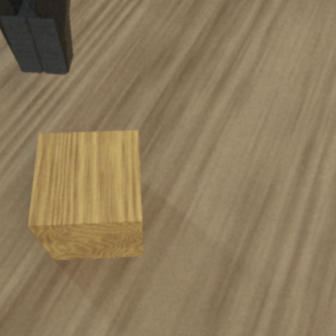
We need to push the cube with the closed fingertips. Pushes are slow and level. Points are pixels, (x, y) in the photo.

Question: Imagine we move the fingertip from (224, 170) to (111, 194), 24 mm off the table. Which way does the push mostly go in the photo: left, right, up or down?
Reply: left

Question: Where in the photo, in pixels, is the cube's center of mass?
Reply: (94, 198)

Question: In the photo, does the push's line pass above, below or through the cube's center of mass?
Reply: Through it

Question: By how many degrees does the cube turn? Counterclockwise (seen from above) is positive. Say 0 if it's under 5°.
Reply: 0
